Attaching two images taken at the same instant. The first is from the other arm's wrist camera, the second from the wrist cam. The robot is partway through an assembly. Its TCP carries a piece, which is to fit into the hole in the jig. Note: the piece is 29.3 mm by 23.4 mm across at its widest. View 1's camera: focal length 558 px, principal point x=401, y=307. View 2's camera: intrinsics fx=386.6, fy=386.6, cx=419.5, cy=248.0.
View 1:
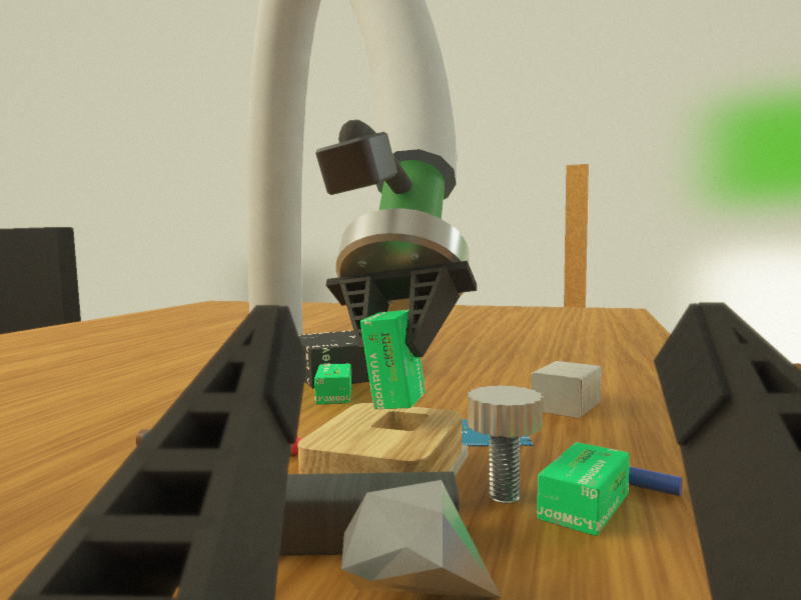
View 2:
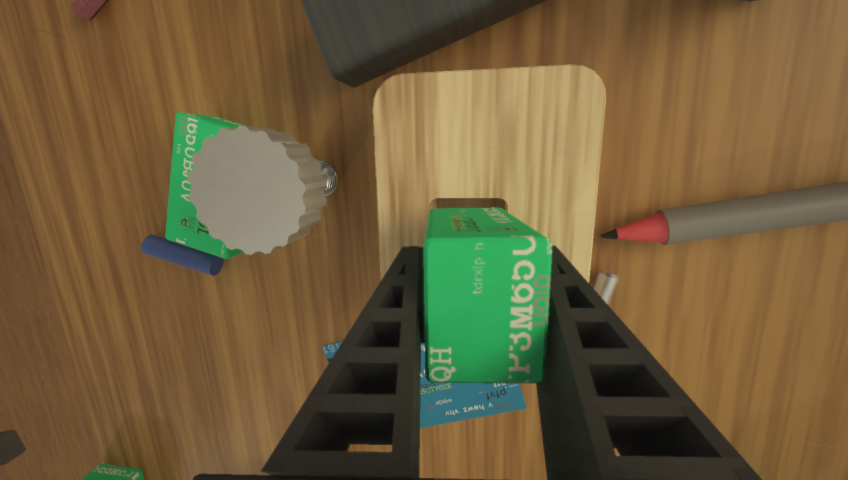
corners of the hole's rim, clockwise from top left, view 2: x=428, y=198, x=508, y=198, x=505, y=290, x=430, y=287
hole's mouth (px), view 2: x=467, y=244
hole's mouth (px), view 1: x=400, y=420

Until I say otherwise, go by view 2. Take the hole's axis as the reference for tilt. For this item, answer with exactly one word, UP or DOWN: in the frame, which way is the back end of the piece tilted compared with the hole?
UP
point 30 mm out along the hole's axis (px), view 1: x=399, y=371
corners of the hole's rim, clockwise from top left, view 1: x=369, y=427, x=389, y=410, x=430, y=414, x=413, y=431
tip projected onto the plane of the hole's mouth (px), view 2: x=467, y=244

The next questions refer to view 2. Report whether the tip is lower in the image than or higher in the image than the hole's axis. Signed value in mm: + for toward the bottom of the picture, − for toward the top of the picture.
-0.1
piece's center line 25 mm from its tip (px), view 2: x=473, y=274
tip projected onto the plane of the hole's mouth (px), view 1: x=400, y=420
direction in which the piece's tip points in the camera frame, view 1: [0.14, 0.98, 0.11]

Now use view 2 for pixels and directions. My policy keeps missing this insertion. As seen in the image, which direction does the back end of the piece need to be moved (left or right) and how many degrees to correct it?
Left, 7 degrees

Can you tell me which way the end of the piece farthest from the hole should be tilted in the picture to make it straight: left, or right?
Left
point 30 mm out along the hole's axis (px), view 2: x=462, y=270
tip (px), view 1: x=400, y=401
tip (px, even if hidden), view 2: x=465, y=253
